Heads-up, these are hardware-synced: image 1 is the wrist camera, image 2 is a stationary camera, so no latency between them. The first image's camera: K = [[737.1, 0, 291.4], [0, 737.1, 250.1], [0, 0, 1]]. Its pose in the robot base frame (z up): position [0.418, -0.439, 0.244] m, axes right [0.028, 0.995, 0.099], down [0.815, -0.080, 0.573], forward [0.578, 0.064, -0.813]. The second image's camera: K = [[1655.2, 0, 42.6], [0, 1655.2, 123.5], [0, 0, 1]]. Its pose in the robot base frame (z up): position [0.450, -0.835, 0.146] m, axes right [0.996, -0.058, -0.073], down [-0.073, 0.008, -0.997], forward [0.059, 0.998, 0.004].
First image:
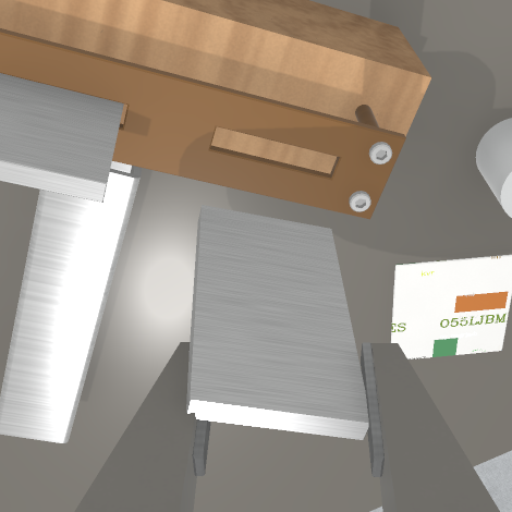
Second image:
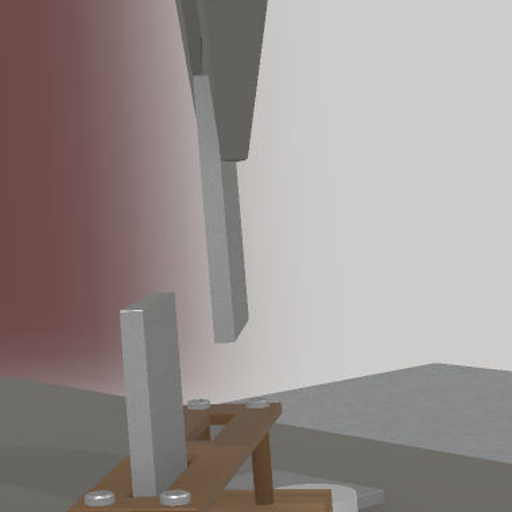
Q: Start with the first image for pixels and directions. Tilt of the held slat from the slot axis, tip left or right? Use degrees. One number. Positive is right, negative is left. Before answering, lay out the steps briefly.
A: Tip at (265, 224)
50 mm back along its center line: (275, 368)
If it were straight, that would be at (283, 369)
The difference has a component of 7.6 px left
At about 5.33 px/mm, that's 7.6 / 5.33 = 1.4 mm
Its tail end leans asin(1.4 / 50) = 2° that way, so its tip points right
Answer: 2
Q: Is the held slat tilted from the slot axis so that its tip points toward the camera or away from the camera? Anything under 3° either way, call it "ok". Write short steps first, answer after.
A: Tip at (265, 224)
50 mm back along its center line: (275, 368)
If it were straight, that would be at (283, 369)
The difference has a component of 2.8 px toward the camera
At about 3.85 px/mm, that's 2.8 / 3.85 = 0.7 mm
Its tail end leans asin(0.7 / 50) = 1° that way, so its tip points away from the camera
Answer: ok
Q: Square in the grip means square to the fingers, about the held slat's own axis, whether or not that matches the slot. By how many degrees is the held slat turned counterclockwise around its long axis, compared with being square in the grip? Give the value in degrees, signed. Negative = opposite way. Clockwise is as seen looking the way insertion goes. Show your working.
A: Across its tip, its midline runs from (199, 212) to (328, 236)
Square in the fingers, that would run from (198, 226) to (331, 222)
So it's rolled about 14° clockwise
Answer: -14
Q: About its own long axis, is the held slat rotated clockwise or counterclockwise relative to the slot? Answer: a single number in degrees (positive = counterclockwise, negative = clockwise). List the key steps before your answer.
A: Across its tip, its midline runs from (199, 212) to (328, 236)
Matched to the slot, that would run from (200, 209) to (327, 239)
So it's rolled about 3° counterclockwise
Answer: 3
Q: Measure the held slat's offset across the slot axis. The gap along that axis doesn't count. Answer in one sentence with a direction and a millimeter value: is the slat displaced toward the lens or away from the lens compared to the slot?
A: It is displaced 6.2 mm away from the lens.
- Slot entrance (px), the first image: (275, 153)
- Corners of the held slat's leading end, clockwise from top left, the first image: (201, 204), (331, 228), (325, 244), (197, 221)
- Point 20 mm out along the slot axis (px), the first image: (282, 192)
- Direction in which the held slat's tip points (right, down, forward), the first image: [-0.07, -0.57, 0.82]
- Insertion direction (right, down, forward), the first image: [-0.10, -0.57, 0.81]
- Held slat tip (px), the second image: (232, 331)
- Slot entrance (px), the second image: (209, 426)
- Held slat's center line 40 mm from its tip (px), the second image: (219, 168)
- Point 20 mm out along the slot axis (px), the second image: (203, 345)
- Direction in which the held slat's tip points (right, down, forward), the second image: [0.08, 1.00, 0.03]
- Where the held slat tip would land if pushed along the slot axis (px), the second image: (239, 427)
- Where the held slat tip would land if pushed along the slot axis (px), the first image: (259, 177)
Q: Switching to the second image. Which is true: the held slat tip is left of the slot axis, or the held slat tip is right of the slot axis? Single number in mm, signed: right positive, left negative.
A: 7.3
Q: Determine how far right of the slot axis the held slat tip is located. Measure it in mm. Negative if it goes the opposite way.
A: 7.3
